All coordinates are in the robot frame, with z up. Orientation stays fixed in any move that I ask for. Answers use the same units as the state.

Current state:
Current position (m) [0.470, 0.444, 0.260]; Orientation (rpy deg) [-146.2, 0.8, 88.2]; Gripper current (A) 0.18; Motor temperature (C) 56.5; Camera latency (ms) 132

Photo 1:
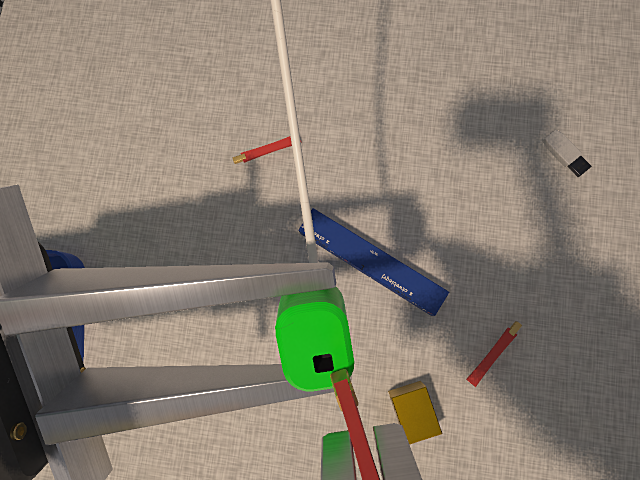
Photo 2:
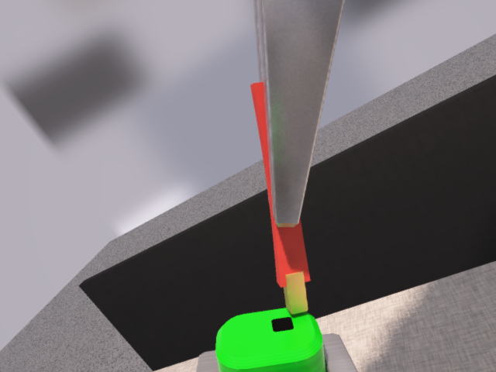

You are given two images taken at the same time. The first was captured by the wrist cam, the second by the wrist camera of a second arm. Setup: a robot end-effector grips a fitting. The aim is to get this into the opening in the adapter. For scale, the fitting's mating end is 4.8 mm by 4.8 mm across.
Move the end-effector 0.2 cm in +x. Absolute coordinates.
[0.472, 0.444, 0.260]
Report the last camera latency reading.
132 ms
